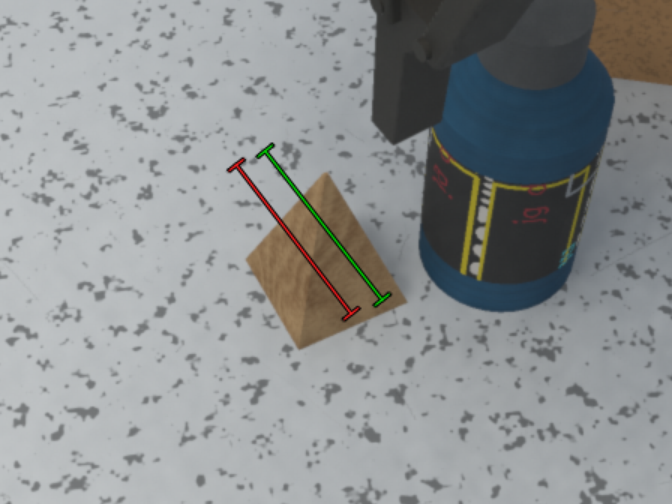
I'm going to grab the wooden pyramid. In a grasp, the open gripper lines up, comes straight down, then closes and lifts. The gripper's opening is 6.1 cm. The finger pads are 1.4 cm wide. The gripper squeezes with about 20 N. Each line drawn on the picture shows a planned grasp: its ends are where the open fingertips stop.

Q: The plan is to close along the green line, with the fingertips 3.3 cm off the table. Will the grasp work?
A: Yes
